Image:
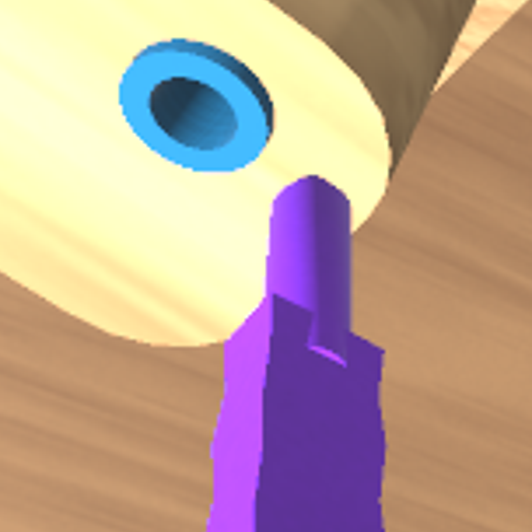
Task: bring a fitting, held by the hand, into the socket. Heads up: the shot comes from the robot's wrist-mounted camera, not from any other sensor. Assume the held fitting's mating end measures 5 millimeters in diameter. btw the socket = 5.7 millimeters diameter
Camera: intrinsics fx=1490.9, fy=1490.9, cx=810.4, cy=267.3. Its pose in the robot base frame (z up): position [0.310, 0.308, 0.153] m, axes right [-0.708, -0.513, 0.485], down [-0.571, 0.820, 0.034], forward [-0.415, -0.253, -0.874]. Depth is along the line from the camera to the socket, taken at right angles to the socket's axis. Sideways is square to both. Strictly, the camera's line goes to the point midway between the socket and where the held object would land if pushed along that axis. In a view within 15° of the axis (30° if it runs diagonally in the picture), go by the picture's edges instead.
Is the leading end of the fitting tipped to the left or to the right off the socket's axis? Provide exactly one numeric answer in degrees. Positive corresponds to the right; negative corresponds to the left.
-12
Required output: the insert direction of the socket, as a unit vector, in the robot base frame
[0.00, -0.76, -0.65]
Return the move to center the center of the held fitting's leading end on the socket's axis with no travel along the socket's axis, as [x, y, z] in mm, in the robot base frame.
[8.5, 1.2, -1.4]
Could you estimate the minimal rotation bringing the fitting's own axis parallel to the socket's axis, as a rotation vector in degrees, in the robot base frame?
[-15, 7, -8]
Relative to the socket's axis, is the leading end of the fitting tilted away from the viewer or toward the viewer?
away
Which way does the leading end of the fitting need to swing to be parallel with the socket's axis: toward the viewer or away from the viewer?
toward
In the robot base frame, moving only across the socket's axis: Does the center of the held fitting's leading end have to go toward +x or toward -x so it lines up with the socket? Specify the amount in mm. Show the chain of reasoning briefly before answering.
Move to the right ≈ -8.7 mm, along [-0.99, -0.10, 0.11]
Move away from the viewer ≈ 0.6 mm, along [-0.15, 0.64, -0.75]
x: -8.7 × -0.99 + 0.6 × -0.15 = 8.5 mm
=> +x, 8.5 mm
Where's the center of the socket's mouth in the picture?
(193, 114)
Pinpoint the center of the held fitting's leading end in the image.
(312, 191)
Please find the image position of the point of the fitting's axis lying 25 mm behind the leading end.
(300, 452)
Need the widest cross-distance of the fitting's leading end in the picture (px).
41 px
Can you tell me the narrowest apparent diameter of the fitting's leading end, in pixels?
33 px
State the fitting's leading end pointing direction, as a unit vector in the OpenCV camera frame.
[-0.23, -0.59, 0.78]
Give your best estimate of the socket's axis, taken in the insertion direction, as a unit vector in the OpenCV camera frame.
[0.07, -0.64, 0.76]
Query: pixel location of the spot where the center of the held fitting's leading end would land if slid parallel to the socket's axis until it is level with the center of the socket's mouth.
(320, 178)
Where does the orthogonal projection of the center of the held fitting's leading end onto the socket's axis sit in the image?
(184, 127)
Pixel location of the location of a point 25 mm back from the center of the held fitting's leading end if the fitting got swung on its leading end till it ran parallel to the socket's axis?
(157, 479)
